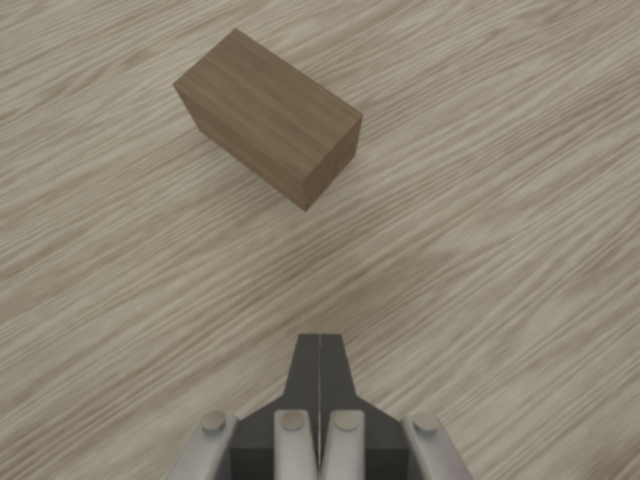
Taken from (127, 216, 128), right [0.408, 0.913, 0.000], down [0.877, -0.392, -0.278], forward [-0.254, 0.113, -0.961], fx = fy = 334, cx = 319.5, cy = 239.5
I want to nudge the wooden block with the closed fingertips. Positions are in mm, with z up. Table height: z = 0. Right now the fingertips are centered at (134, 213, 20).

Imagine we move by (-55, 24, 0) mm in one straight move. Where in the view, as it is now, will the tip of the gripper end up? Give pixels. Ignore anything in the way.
(317, 185)

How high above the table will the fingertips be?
20 mm

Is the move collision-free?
No
